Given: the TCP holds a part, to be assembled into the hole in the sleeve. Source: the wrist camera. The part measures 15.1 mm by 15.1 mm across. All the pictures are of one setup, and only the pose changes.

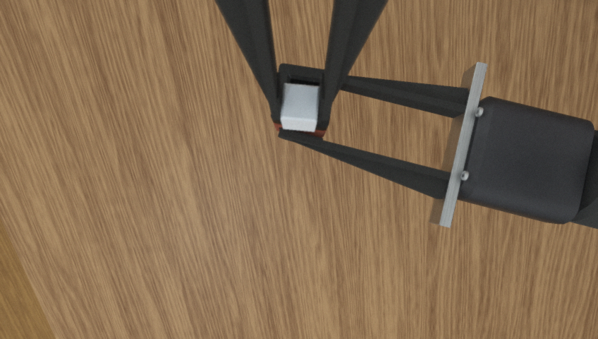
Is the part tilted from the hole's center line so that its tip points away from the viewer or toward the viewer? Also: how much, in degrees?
0°

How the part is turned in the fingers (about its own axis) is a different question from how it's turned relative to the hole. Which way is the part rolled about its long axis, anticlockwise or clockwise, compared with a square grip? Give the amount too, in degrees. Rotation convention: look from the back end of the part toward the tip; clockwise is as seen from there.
Clockwise, 5°

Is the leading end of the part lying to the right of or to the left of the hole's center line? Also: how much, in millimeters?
Left, 1.5 mm

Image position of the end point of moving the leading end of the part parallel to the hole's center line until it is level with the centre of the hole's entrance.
(300, 115)

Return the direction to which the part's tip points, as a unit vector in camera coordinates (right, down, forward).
[0.00, 0.07, 1.00]

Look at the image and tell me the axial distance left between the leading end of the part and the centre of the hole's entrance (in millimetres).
1.1 mm

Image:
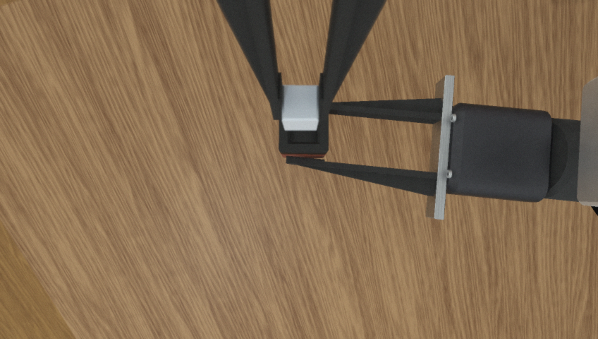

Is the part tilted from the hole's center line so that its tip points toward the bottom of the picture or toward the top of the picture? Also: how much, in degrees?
0°

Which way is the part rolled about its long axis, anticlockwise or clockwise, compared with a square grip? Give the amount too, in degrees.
0°

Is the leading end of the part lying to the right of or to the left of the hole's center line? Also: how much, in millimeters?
Left, 1.7 mm

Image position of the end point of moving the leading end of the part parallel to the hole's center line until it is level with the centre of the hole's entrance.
(300, 127)

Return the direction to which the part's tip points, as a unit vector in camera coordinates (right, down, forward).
[0.01, 0.06, 1.00]

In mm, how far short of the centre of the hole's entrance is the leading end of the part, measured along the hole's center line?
Hard to tell from nearly end-on: about 23 to 43 mm. A side view would help.

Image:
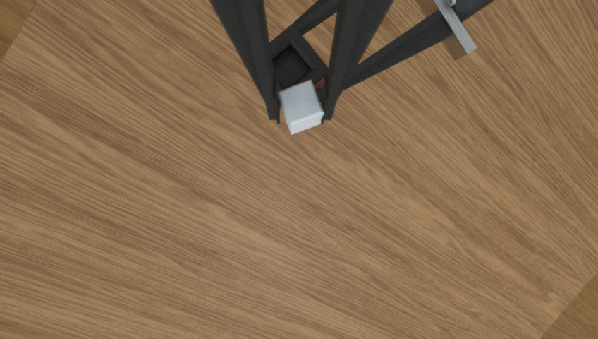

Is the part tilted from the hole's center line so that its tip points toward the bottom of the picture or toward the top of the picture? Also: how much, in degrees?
Down, 6°

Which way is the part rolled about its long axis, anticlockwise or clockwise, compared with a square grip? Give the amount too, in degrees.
Anticlockwise, 21°

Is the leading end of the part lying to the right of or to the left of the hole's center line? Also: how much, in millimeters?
Right, 5.8 mm

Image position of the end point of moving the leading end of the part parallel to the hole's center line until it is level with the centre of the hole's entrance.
(300, 115)

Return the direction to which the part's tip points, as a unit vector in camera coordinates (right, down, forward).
[0.00, 0.07, 1.00]

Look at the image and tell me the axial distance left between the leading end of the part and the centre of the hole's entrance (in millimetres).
1.8 mm

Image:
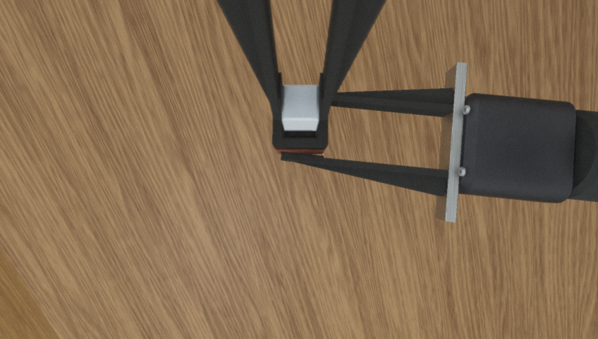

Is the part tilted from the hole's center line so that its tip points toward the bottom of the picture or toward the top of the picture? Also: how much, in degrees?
0°

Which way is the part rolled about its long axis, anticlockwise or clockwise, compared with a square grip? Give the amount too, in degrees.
0°

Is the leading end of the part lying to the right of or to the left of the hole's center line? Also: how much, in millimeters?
0.0 mm

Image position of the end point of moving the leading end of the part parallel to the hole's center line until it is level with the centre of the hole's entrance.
(300, 120)

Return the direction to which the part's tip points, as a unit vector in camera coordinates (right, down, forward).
[0.00, 0.07, 1.00]

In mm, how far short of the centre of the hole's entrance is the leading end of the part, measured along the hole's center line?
Hard to tell from nearly end-on: about 4 to 22 mm. A side view would help.

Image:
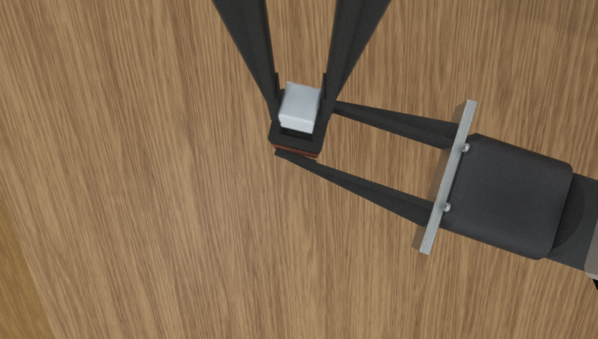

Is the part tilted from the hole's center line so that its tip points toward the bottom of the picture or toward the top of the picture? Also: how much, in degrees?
0°

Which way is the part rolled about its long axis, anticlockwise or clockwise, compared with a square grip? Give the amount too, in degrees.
Clockwise, 13°

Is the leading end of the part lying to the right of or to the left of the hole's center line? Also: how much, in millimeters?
0.0 mm

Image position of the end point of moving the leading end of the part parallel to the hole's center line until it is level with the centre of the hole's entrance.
(300, 120)

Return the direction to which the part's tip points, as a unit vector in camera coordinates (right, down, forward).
[0.00, 0.07, 1.00]

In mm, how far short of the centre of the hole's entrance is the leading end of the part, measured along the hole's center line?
Hard to tell from nearly end-on: about 5 to 23 mm. A side view would help.

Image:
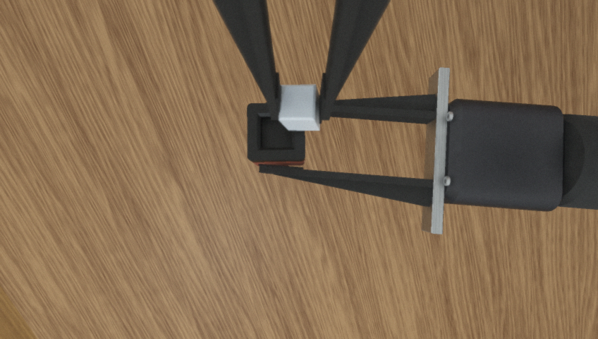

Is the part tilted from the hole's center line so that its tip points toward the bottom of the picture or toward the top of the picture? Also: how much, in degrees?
0°

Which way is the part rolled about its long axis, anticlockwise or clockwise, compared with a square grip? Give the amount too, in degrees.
Clockwise, 2°

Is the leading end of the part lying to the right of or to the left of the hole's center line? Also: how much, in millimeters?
Right, 14.2 mm

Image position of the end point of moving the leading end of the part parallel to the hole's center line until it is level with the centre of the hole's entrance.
(304, 117)

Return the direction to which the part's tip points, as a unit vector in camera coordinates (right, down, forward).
[0.16, 0.08, 0.98]

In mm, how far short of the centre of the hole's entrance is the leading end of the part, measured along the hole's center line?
Hard to tell from nearly end-on: about 0 to 15 mm. A side view would help.

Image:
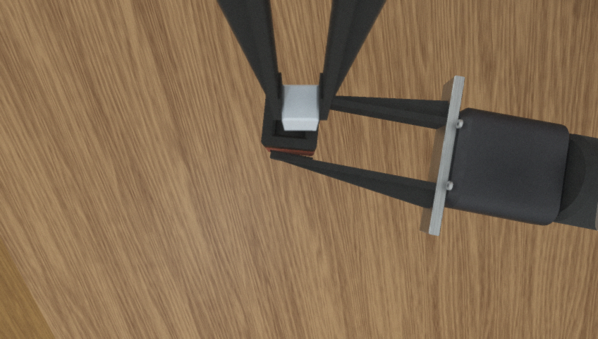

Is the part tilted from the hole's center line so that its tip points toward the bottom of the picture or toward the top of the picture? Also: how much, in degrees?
0°

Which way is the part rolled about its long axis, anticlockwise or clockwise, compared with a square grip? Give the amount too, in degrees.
0°

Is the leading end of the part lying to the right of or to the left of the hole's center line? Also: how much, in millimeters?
Right, 4.7 mm

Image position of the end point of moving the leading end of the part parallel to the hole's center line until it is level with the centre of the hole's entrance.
(300, 119)

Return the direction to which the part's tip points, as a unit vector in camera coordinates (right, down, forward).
[0.00, 0.07, 1.00]

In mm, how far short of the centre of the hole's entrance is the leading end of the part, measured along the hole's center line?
Hard to tell from nearly end-on: about 4 to 21 mm. A side view would help.

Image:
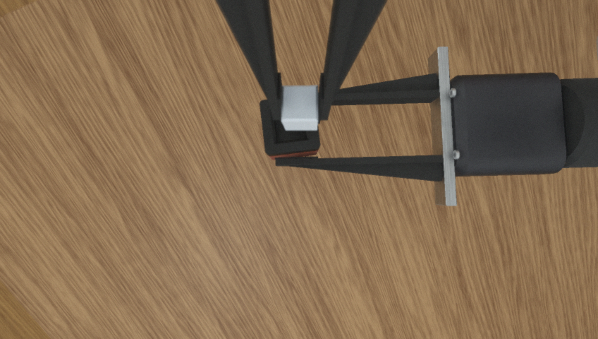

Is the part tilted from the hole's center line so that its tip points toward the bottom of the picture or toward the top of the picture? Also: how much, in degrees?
Up, 1°

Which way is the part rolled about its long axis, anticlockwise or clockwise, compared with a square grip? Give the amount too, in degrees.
0°

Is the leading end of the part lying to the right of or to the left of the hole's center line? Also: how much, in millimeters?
Right, 6.0 mm

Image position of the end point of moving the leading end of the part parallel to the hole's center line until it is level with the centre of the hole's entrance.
(301, 119)

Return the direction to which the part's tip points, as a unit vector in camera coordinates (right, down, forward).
[0.04, 0.05, 1.00]

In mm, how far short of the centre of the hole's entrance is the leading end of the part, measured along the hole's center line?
Hard to tell from nearly end-on: about 4 to 22 mm. A side view would help.
